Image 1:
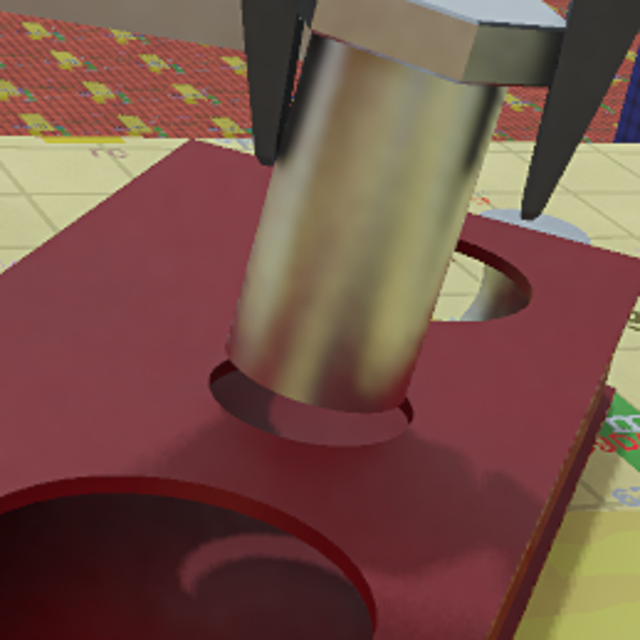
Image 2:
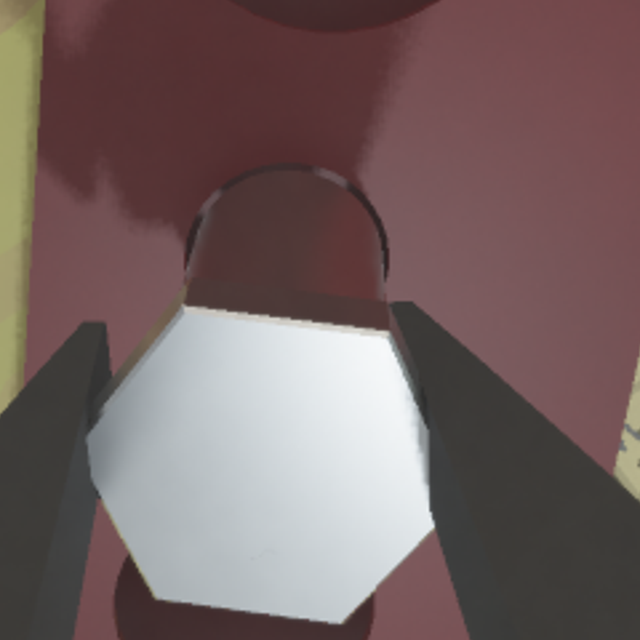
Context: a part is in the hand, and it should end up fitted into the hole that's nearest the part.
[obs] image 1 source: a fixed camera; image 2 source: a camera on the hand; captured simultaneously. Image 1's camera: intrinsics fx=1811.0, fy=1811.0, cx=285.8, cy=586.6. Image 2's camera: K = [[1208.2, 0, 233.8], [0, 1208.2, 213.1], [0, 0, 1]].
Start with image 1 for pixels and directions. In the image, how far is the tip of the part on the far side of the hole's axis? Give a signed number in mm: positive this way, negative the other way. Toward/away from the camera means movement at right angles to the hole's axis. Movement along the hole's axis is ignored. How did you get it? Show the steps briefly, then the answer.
Image 1: tip at [316, 369], hole at [311, 396]
Image 2: tip at [287, 259], hole at [286, 262]
Let g be the gap along the axis, d the offset away from image 1's camera, and s the offset to the right in image 1
s ≈ -0.1 mm
In image 1 it looks 3.9 mm out along the axis: 0.91 g + 0.42 d = 3.9
In image 2 it looks -0.3 mm out along the axis: 0.34 g + 0.94 d - 0.05 s = -0.3
Solving: g = 5.3 mm, d = -2.3 mm
Answer: -2.3
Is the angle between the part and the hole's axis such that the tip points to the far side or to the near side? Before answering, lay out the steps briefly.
If it were straight, the part would be seen about 66° from end-on
It's seen about 69° from end-on
Its rear end leans 69 - 66 = 3° to the far side, so its tip points to the near side
Answer: Near side
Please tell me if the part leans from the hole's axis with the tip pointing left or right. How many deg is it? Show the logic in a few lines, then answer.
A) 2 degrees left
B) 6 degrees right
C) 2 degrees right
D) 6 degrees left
Tip at [316, 369]
50 mm back along its center line: [420, 24]
If it were straight, that would be at [382, 19]
The difference has a component of 38.7 px right
At about 7.71 px/mm, that's 38.7 / 7.71 = 5.0 mm
Its rear end leans asin(5.0 / 50) = 6° that way, so its tip points left
Answer: D
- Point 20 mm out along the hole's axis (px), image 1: [335, 268]
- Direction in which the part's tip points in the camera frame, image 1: [-0.26, 0.84, 0.47]
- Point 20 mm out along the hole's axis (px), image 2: [295, 312]
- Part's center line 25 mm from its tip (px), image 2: [279, 337]
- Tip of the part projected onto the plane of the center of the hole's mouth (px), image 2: [285, 247]
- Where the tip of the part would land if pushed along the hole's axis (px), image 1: [309, 402]
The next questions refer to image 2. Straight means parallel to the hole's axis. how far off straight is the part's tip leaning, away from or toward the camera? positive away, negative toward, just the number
-2°
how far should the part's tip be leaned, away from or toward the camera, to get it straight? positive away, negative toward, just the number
+2°
